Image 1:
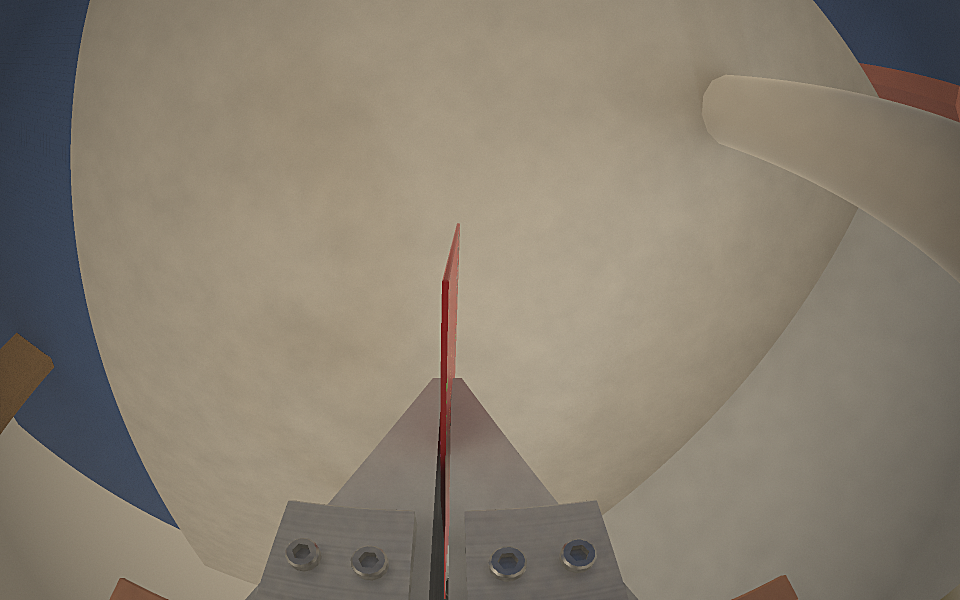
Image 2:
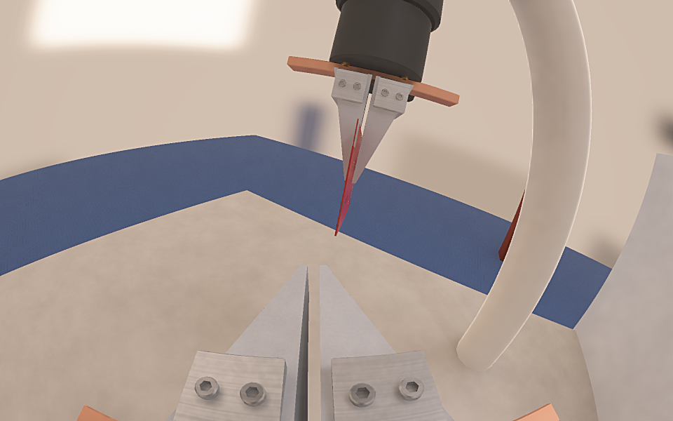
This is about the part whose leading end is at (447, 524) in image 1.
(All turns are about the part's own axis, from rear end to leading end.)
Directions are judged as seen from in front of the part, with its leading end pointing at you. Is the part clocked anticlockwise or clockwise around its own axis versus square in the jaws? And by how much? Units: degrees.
Anticlockwise, 2.2°
